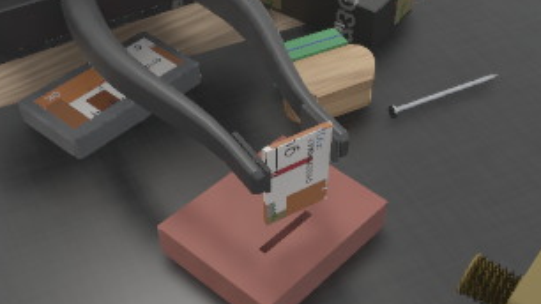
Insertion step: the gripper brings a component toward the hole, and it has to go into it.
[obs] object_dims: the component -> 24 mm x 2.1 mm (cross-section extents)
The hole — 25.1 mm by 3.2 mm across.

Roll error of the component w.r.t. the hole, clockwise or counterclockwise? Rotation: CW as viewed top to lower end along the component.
Clockwise
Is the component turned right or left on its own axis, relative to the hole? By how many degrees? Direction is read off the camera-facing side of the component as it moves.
Left, 15 degrees
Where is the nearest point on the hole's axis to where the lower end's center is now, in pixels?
(286,209)
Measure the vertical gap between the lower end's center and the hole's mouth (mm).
10.9 mm
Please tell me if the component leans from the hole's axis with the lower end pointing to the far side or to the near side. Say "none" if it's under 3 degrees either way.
none
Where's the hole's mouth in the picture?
(286,231)
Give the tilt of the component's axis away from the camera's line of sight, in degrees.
44 degrees
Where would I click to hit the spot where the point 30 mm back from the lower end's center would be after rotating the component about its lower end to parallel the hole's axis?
(298,141)
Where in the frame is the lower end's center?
(295,210)
